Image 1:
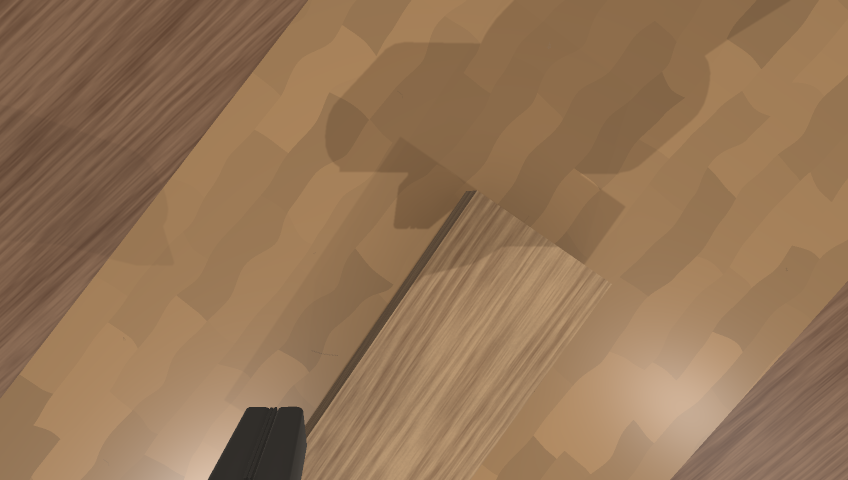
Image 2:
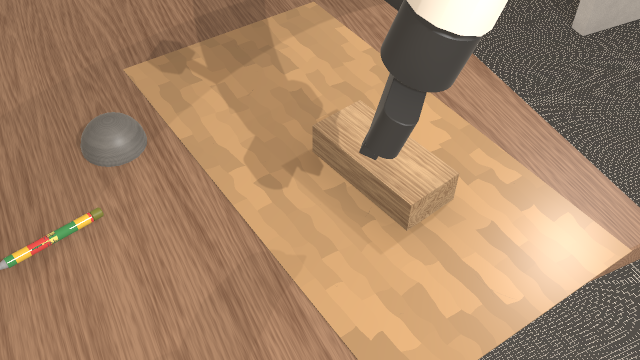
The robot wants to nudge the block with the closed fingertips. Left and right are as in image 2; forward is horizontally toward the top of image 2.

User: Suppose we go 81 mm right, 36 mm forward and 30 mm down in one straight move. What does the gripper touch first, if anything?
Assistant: Nothing
